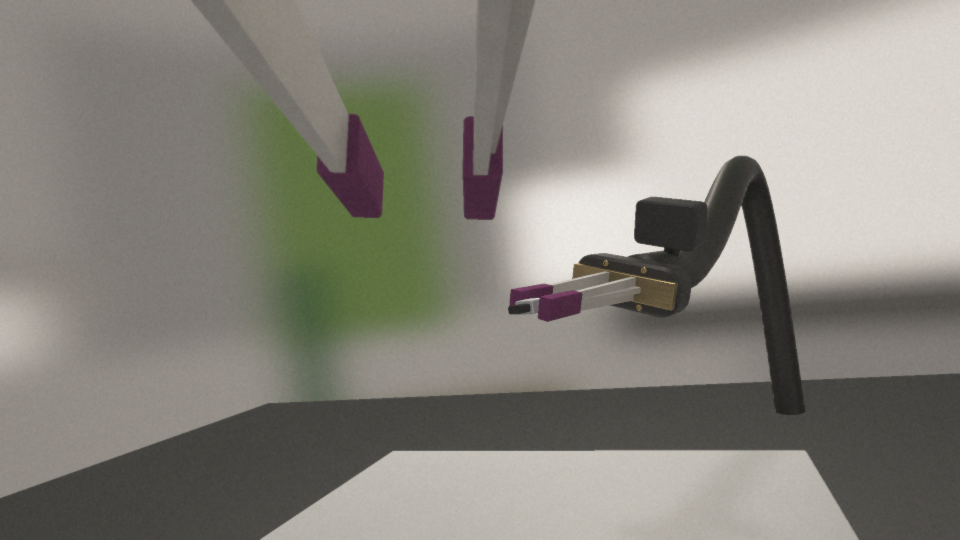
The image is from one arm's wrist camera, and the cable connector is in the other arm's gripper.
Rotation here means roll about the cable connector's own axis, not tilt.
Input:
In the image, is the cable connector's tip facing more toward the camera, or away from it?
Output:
Toward
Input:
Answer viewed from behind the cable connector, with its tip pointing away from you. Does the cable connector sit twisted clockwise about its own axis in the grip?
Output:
Yes
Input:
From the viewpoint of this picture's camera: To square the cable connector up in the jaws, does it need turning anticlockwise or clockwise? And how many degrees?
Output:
Clockwise, 16°
